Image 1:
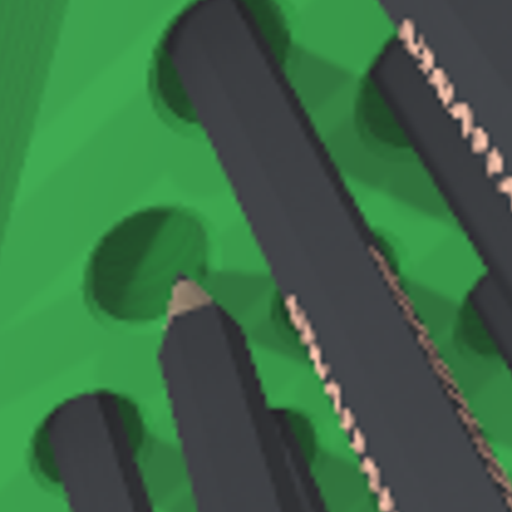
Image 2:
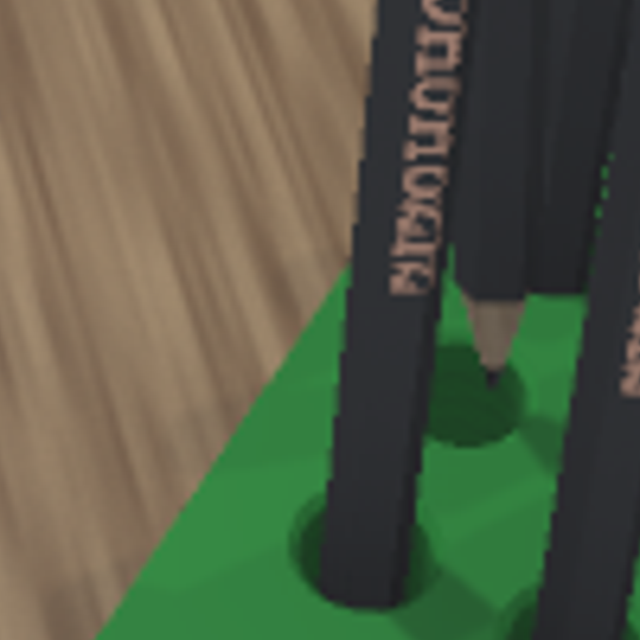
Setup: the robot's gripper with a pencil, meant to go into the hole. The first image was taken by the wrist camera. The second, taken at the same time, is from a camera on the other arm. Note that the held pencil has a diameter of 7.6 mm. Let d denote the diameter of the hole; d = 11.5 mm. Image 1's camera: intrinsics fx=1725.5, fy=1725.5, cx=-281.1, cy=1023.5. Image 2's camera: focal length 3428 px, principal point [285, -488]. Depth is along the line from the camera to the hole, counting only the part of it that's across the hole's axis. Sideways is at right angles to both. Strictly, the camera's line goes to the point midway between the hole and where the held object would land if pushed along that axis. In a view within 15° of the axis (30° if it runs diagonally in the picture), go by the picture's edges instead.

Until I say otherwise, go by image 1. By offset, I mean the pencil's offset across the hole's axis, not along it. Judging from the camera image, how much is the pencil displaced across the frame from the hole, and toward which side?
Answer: 2 mm toward the right

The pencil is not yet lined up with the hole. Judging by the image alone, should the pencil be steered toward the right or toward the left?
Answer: Toward the left

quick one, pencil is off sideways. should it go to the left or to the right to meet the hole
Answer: to the left

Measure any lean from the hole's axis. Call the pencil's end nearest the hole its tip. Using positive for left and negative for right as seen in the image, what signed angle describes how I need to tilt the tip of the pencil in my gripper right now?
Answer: 3°

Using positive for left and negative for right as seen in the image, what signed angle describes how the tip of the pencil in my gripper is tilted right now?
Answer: -3°

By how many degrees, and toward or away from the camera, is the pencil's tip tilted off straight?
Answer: 6 degrees, away from the camera.

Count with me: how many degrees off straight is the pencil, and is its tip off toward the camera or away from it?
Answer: 6 degrees, away from the camera.

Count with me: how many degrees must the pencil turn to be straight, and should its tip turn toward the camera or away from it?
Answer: 6 degrees, toward the camera.
